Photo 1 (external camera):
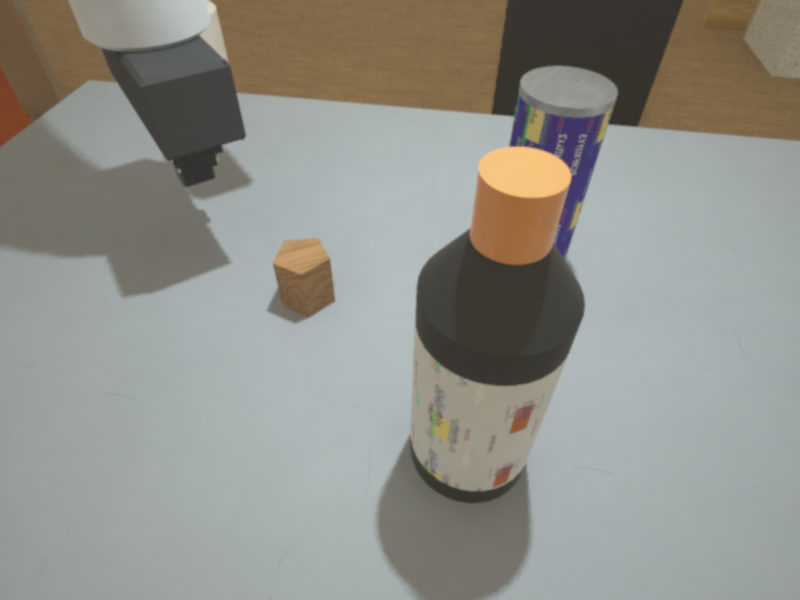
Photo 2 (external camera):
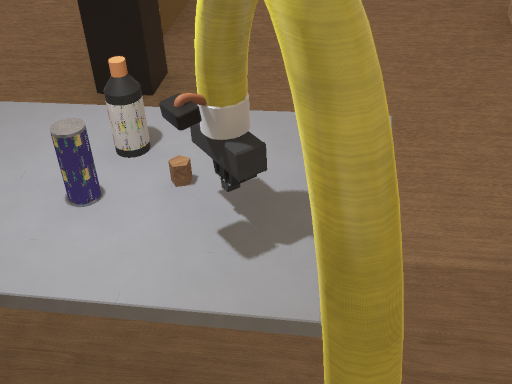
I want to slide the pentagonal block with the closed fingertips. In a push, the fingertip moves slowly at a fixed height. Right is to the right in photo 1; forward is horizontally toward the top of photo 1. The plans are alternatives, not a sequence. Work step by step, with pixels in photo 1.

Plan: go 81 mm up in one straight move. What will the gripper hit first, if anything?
Path of the gripper's tip: [196, 177] to [161, 67]
Height above the table: 42 mm to 123 mm
Nothing is in the way.
Answer: Nothing

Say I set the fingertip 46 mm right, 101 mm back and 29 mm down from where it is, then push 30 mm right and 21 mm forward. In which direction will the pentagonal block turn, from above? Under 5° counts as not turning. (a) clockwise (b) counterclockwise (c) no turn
Center of mass: [305, 276]
Path: [237, 302] to [288, 280]
Looking along the push, its line passes 10 mm left of the center of mass.
Pushing on the left turns it clockwise.
Answer: a

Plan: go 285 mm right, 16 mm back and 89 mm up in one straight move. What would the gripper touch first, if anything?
Path of the gripper's tip: [196, 177] to [622, 68]
Height above the table: 42 mm to 131 mm
After 214 mm, a finger hits the can at [531, 70].
Answer: The can
